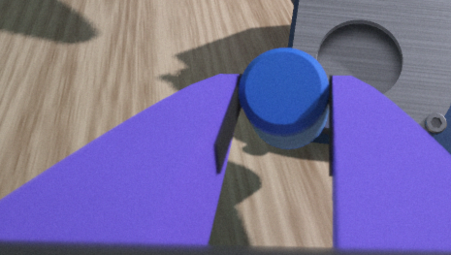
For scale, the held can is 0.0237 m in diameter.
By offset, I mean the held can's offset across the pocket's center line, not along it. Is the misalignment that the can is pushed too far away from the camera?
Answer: No
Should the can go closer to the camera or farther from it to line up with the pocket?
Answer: Farther
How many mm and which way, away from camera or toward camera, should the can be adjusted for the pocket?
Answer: 21.6 mm away from the camera.
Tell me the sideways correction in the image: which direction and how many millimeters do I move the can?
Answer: Right, 22.1 mm
